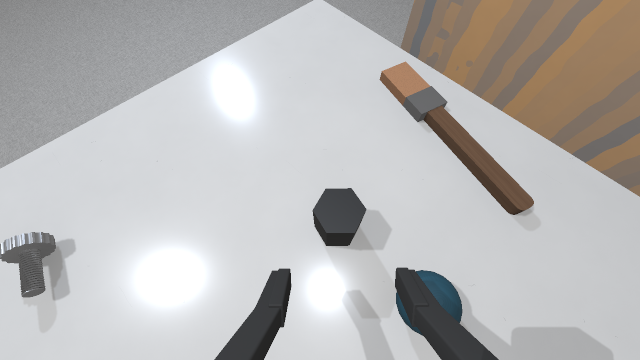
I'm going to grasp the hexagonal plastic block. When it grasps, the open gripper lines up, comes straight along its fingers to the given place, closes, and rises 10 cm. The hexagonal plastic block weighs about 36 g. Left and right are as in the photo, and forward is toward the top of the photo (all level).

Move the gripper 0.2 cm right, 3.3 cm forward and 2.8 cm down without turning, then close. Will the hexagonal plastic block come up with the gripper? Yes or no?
No

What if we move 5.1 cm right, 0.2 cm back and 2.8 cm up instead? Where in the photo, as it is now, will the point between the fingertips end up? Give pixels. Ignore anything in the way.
[466, 275]

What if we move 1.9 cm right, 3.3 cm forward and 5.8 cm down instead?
[360, 240]

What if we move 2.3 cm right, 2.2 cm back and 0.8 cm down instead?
[386, 322]

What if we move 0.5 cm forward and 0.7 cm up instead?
[343, 266]
